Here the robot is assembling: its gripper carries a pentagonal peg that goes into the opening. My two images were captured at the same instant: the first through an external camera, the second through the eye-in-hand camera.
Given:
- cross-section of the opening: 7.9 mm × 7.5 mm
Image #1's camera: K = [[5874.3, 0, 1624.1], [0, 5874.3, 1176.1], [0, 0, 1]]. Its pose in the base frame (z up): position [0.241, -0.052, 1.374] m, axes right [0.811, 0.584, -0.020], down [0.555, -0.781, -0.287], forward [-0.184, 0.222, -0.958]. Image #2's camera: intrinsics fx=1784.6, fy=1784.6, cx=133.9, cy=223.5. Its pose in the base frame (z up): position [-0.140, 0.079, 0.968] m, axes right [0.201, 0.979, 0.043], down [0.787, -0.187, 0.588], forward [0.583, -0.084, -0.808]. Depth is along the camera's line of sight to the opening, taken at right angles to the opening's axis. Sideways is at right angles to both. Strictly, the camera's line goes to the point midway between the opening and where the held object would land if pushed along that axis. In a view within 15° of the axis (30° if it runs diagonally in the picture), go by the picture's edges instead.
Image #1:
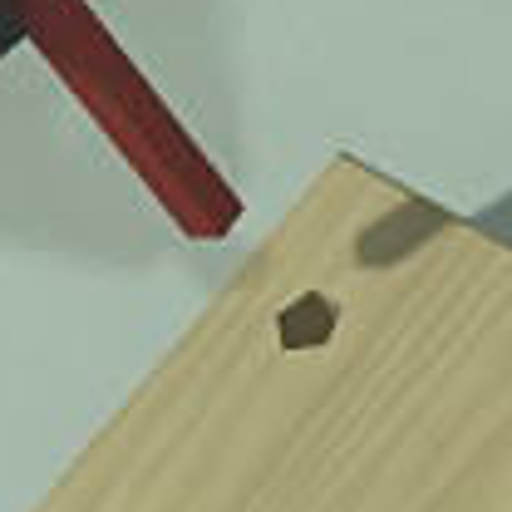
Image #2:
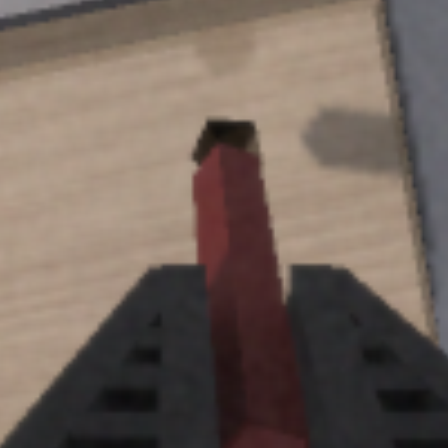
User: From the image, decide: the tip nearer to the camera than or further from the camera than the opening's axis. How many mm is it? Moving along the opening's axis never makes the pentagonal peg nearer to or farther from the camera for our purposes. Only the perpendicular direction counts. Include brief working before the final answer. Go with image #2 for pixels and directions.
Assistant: Image #2: tip at (228, 175), opening at (228, 150)
Image #1: tip at (215, 217), opening at (308, 321)
Let g be the gap along the axis, d the offset away from image #2's camera, and s the offset to the right in image #2
s ≈ -0.2 mm
In image #2 it looks 2.4 mm out along the axis: 0.31 g + 0.95 d = 2.4
In image #1 it looks 13.9 mm out along the axis: 0.69 g - 0.71 d + 0.15 s = 13.9
Solving: g = 17.1 mm, d = -3.0 mm
Answer: 3.0 mm nearer
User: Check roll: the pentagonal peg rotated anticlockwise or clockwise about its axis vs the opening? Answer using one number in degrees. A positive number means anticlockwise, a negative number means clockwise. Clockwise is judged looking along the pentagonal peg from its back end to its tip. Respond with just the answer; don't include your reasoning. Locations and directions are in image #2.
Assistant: -11
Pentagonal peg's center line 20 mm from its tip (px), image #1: (124, 100)
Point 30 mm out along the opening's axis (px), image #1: (176, 155)
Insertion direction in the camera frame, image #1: [0.25, 0.43, 0.87]
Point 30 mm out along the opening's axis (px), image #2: (239, 251)
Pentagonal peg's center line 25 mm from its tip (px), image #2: (240, 268)
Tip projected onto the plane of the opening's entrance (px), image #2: (223, 123)
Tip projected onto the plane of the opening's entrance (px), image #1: (289, 310)
